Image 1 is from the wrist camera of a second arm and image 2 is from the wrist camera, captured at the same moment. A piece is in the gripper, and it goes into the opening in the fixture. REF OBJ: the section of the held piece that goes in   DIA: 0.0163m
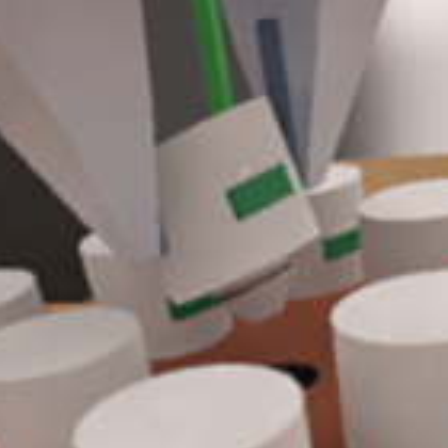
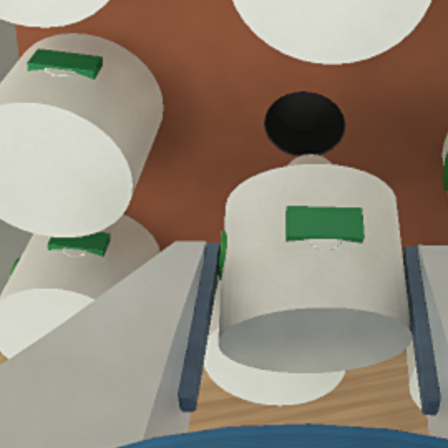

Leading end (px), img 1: [266, 315]
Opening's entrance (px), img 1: [279, 379]
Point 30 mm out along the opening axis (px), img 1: [255, 229]
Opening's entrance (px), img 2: [304, 125]
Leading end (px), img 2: [310, 164]
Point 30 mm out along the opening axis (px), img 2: [295, 228]
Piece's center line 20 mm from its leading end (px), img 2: [313, 264]
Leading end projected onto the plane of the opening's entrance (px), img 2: [313, 120]
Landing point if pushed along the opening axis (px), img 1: [277, 383]
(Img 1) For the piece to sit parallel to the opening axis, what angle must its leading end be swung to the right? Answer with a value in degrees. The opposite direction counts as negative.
-15
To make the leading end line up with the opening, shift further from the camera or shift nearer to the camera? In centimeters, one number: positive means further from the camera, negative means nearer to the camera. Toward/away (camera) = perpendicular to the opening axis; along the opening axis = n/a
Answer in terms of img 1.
0.22
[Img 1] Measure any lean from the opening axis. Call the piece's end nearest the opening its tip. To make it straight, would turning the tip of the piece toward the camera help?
No
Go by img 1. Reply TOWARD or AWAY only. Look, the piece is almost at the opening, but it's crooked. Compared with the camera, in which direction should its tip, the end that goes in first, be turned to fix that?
AWAY
